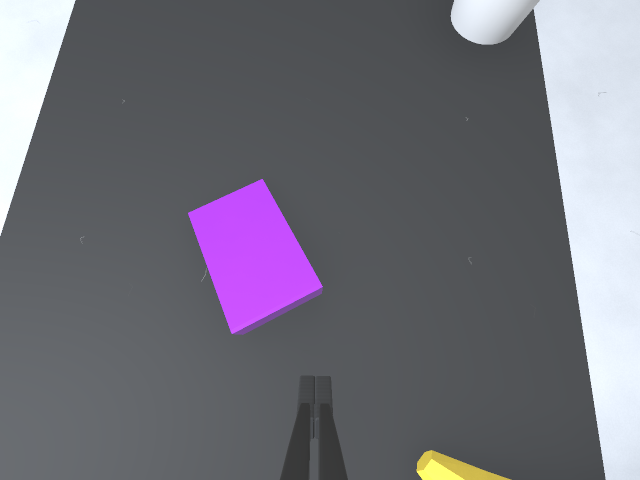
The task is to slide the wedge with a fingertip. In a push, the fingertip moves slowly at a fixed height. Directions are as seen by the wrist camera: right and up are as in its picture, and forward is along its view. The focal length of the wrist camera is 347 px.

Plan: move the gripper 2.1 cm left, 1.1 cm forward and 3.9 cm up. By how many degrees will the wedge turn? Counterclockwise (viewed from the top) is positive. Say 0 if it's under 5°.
0

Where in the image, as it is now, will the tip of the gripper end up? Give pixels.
[274, 299]

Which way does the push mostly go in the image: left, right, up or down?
up

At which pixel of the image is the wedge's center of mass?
[258, 265]
